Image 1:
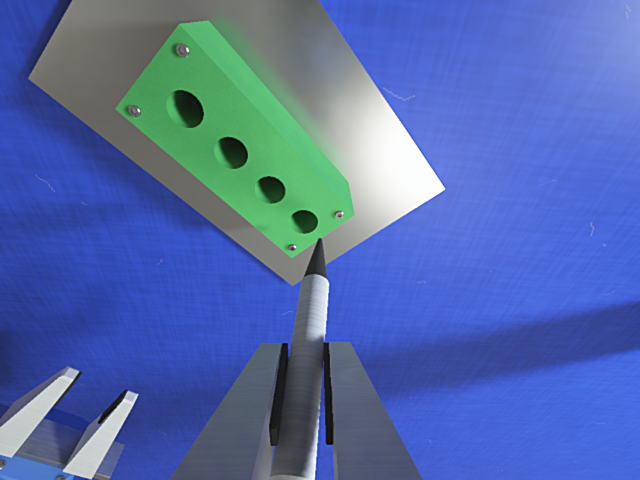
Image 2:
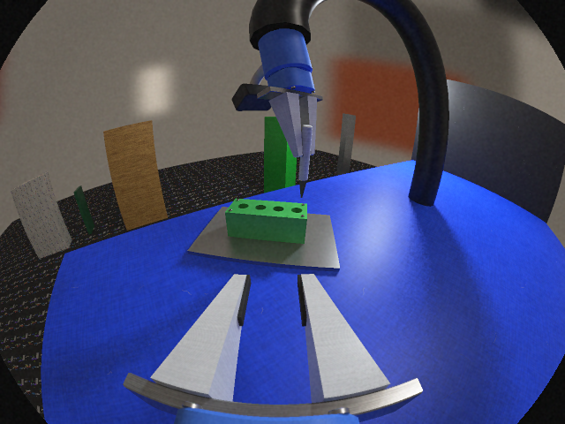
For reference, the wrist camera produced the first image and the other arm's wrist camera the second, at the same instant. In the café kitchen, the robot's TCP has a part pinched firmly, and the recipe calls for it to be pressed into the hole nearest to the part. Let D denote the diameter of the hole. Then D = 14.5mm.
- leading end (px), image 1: (320, 239)
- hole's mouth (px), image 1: (303, 222)
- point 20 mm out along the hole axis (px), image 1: (302, 246)
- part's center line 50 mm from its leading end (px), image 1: (308, 336)
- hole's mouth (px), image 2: (296, 210)
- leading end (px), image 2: (301, 197)
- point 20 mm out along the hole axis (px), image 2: (297, 195)
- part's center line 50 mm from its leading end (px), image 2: (304, 160)
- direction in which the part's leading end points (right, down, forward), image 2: [-0.03, 0.82, 0.57]
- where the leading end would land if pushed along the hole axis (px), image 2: (300, 208)
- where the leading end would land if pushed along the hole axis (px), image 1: (319, 221)
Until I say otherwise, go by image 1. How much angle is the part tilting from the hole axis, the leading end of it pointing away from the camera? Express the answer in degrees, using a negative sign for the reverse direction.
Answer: -5
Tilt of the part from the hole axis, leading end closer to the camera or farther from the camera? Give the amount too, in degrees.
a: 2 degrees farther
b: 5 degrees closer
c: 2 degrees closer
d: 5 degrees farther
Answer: b
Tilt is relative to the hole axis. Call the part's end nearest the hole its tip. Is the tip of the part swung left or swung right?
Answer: It's swung right.
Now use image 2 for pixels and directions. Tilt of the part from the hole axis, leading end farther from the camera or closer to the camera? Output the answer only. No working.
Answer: farther
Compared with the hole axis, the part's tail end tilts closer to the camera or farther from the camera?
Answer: closer
